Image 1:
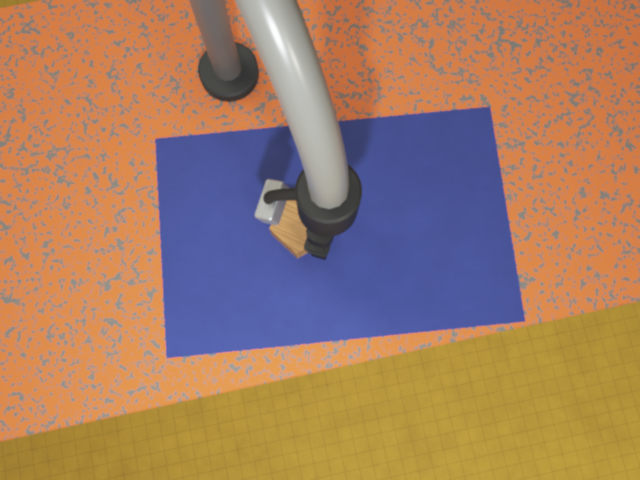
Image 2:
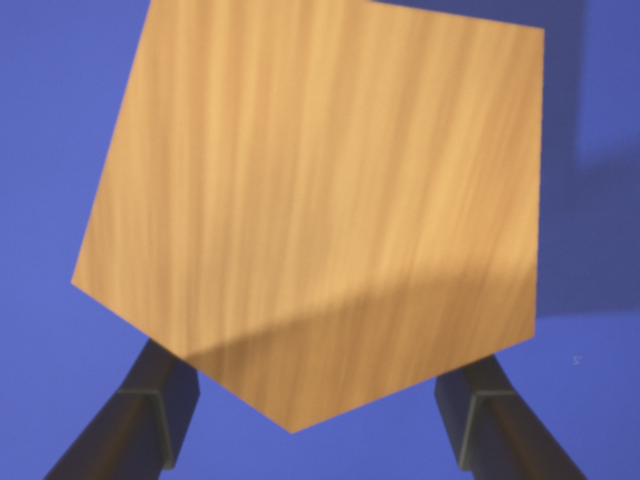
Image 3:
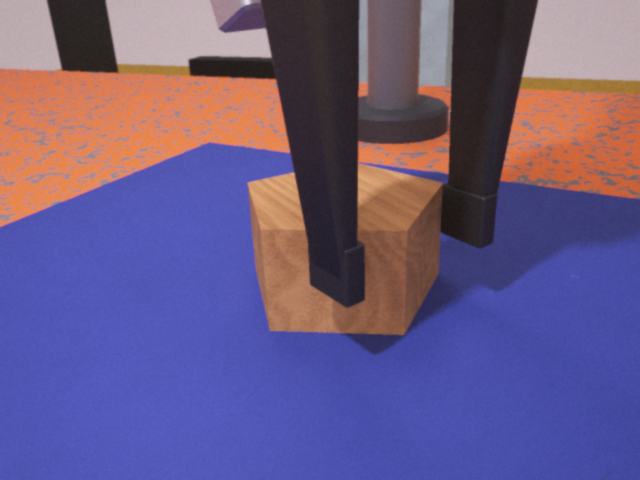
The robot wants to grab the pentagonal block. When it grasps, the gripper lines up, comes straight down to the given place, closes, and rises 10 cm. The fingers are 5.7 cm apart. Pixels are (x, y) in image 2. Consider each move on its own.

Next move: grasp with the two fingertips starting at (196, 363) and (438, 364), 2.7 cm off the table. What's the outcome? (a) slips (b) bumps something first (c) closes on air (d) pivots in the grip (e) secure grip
a

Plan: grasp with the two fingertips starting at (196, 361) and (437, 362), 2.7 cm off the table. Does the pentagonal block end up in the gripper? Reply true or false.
false
